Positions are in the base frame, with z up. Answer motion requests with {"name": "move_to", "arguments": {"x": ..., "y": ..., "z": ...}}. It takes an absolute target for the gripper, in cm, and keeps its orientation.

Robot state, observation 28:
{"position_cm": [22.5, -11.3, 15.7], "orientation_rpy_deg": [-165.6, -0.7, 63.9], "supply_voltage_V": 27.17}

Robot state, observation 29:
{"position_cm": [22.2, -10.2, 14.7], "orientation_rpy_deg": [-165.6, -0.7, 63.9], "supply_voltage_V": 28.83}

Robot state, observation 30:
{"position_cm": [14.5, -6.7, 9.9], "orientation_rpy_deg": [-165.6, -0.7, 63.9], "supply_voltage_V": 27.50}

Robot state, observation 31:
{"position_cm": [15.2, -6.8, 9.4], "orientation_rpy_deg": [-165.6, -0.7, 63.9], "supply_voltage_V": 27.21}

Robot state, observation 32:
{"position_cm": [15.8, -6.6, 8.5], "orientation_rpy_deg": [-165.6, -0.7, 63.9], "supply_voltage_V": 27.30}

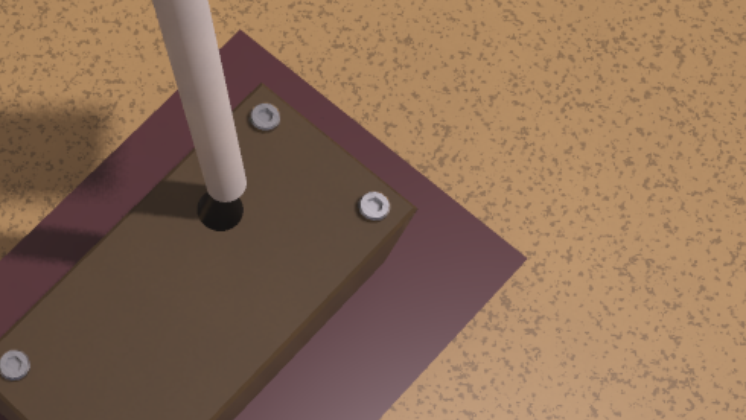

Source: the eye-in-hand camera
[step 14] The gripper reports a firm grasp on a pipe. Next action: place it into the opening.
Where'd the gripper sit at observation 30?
[14.5, -6.7, 9.9]
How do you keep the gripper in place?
{"name": "move_to", "arguments": {"x": 15.8, "y": -6.6, "z": 8.5}}
